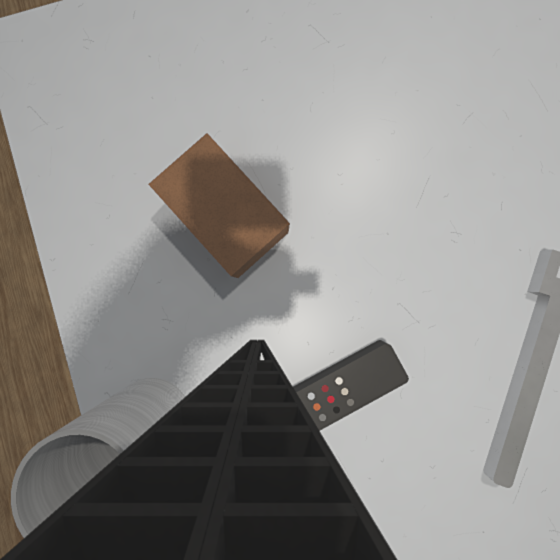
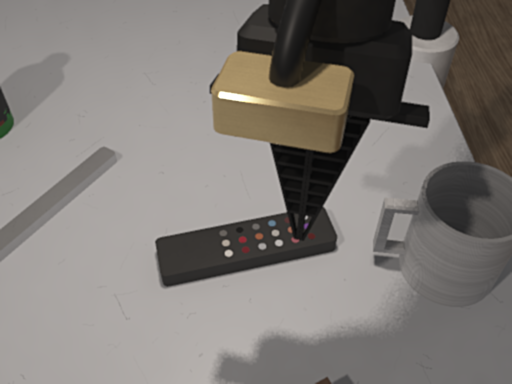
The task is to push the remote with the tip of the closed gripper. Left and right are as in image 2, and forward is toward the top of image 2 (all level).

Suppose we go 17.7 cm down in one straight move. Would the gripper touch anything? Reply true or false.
true
